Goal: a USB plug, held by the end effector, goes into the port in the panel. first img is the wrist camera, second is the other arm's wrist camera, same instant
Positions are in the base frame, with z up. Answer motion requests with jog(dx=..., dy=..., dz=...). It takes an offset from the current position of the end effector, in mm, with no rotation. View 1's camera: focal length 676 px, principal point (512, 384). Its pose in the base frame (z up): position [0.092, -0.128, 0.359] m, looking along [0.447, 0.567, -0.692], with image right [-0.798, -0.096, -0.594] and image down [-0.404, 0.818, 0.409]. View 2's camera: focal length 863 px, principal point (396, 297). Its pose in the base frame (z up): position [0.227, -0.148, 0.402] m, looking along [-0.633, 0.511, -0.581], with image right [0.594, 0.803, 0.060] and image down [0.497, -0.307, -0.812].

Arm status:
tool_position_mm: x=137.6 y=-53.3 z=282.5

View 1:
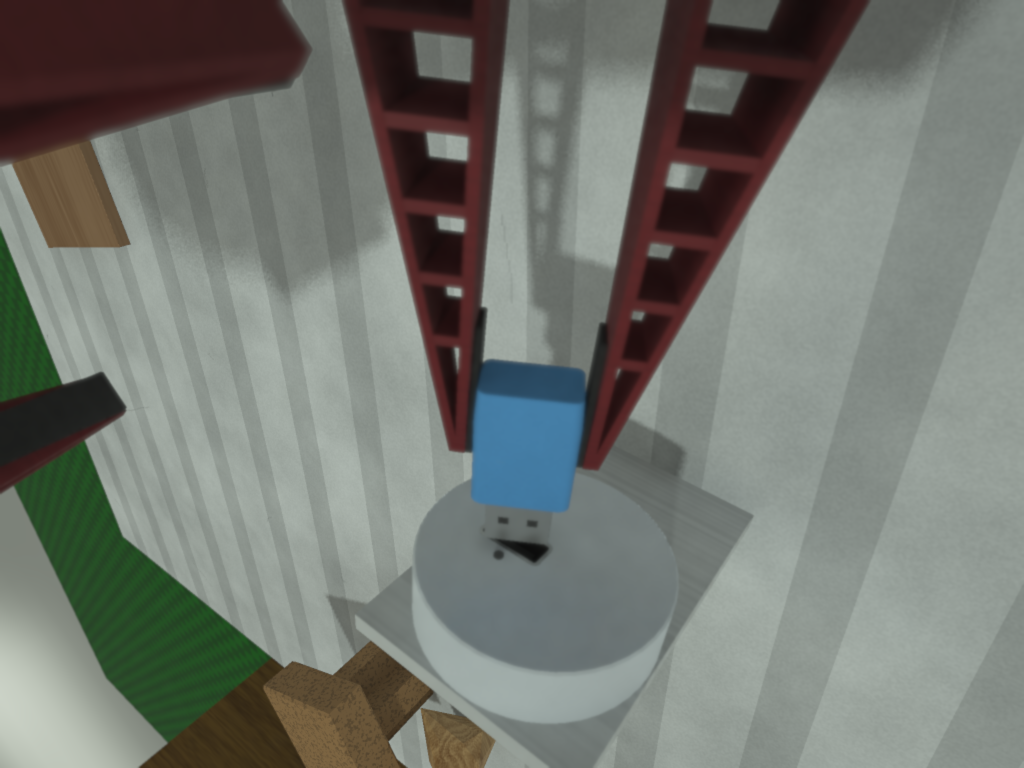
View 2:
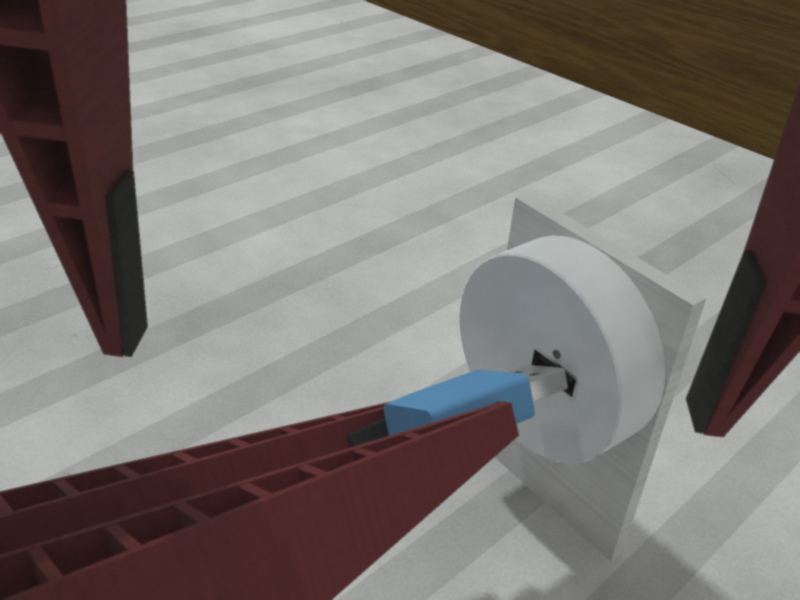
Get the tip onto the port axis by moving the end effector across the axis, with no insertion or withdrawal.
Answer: jog(dx=0.0, dy=0.0, dz=0.0)
